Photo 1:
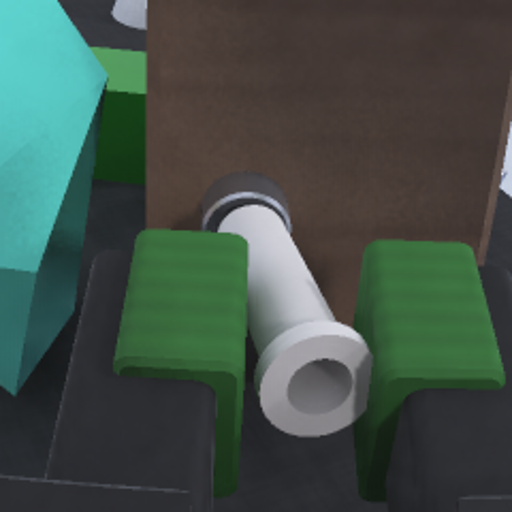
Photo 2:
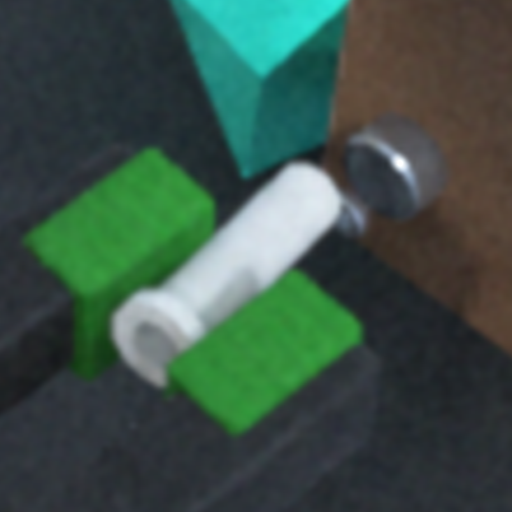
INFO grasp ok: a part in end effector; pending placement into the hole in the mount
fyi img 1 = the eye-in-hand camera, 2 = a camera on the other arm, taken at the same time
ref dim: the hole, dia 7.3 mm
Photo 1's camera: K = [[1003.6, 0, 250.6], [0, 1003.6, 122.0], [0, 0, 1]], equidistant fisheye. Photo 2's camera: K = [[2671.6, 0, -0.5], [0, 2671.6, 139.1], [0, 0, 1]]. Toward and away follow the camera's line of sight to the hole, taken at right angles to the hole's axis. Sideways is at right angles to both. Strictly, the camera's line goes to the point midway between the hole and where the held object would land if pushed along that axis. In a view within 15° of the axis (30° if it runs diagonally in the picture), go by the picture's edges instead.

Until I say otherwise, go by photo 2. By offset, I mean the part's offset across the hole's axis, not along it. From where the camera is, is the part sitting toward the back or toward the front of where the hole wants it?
front

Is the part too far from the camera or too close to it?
Too close to the camera, by 6 mm.

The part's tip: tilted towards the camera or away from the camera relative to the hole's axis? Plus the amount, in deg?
Away, 10.6 degrees

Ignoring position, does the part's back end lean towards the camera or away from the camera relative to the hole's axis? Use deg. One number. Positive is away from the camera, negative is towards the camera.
-10.6

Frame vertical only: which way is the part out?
Toward the top

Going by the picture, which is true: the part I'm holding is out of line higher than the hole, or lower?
higher
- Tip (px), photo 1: (250, 237)
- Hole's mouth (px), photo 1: (246, 232)
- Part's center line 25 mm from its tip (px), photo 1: (316, 380)
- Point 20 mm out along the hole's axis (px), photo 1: (256, 351)
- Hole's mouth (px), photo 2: (377, 180)
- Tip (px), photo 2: (309, 194)
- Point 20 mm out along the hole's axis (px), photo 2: (240, 293)
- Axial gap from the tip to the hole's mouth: 11 mm
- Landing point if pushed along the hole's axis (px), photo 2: (383, 135)
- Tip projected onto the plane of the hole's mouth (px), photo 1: (245, 180)

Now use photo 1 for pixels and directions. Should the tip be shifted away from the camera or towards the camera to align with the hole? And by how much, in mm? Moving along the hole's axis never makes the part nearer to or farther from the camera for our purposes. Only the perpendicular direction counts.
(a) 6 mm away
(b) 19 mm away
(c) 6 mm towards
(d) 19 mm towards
a

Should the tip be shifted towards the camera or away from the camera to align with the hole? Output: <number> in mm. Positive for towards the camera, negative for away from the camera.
-6
